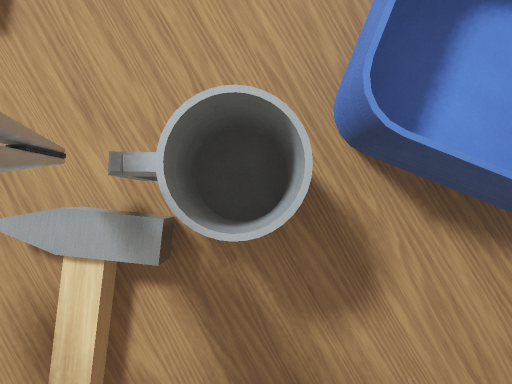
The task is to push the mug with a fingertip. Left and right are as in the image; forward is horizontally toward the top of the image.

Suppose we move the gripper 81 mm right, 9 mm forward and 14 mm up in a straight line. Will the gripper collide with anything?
Yes.
